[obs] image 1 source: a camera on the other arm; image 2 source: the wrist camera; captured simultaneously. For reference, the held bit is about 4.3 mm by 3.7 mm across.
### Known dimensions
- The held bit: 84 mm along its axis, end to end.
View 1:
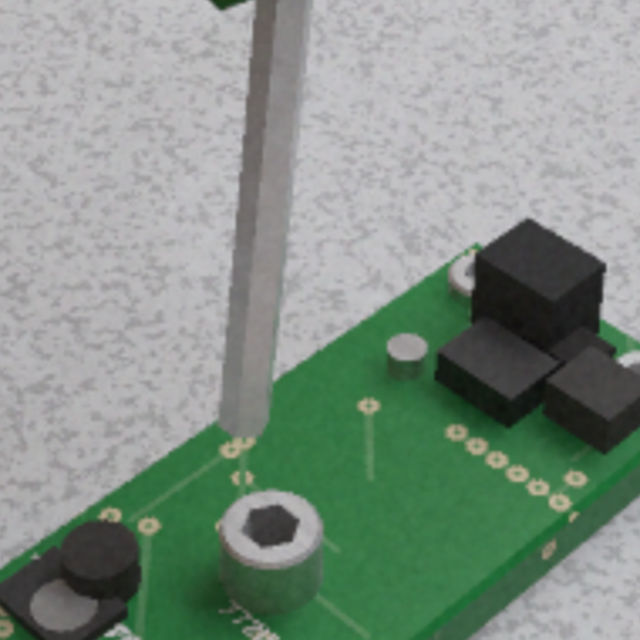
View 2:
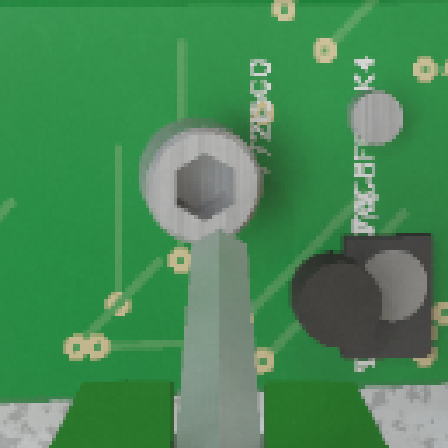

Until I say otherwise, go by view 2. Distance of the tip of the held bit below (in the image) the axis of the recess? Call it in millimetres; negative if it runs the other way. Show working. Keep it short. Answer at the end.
Tip at (219, 259), recess at (204, 187)
Gap along the axis ≈ 9.4 mm
Pushed straight in, it lands at (201, 231)
Its miss has a component of 43.7 px down in the image
Scale that way ≈ 13.5 px/mm
Offset = 43.7 / 13.5 = 3.2 mm
=> 3.2
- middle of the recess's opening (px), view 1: (270, 525)
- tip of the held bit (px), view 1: (243, 424)
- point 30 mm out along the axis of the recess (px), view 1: (263, 251)
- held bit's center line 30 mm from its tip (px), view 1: (273, 110)
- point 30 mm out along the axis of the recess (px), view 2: (274, 282)
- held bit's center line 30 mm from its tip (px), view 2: (218, 392)
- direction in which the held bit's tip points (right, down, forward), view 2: [-0.01, -0.02, 1.00]
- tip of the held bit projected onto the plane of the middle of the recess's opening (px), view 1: (246, 503)

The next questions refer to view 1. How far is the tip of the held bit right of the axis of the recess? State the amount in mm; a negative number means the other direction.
-2.0

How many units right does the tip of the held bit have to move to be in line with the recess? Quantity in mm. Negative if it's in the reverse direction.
2.0

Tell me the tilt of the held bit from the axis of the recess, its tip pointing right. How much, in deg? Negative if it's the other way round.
-6

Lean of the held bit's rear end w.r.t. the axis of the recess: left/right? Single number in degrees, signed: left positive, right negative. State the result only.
-6
